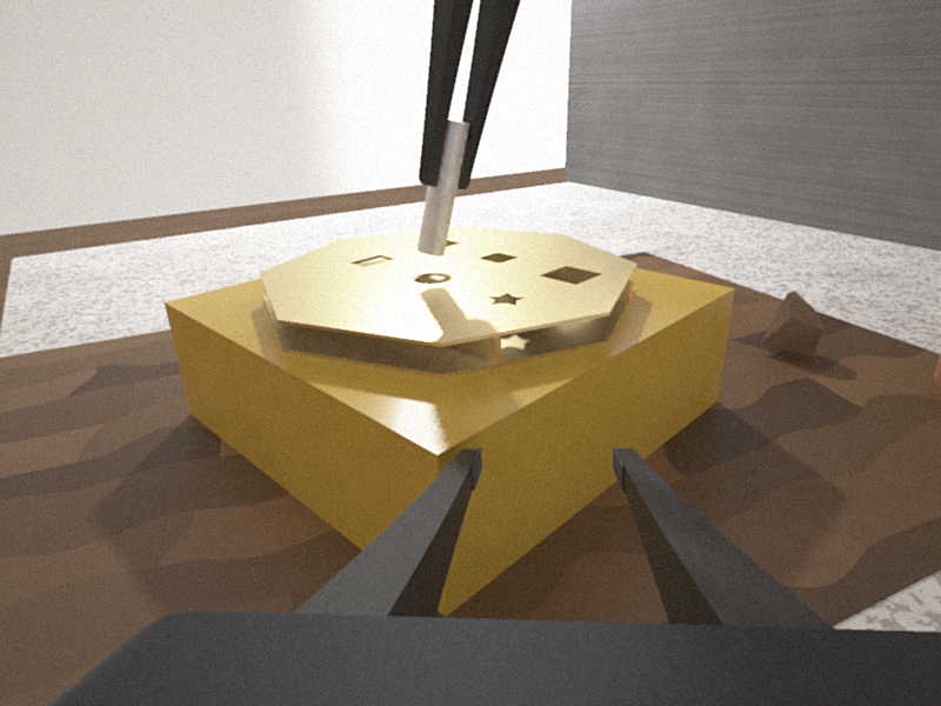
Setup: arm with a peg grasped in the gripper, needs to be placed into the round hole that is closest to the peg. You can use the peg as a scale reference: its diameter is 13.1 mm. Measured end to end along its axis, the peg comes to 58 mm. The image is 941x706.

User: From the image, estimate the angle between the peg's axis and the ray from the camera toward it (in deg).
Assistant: 78°
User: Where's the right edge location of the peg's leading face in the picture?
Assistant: [444, 254]
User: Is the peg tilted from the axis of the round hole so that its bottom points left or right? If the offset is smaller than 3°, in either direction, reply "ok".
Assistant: Left
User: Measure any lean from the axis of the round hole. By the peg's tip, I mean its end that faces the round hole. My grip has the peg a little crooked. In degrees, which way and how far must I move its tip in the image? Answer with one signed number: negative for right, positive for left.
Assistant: -13°
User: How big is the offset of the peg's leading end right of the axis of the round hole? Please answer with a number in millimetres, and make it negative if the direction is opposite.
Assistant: -0.2
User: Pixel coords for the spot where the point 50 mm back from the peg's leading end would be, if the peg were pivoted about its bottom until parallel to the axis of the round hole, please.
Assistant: [424, 138]
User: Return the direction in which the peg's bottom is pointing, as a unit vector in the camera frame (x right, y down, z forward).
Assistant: [-0.20, 0.91, 0.35]
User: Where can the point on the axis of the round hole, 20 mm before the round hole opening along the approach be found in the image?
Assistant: [430, 236]
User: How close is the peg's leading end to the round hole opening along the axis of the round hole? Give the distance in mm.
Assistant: 13.1 mm
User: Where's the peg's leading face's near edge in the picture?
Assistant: [430, 255]
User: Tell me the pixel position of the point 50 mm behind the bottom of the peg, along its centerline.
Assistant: [450, 140]
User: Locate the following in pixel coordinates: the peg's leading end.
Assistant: [430, 252]
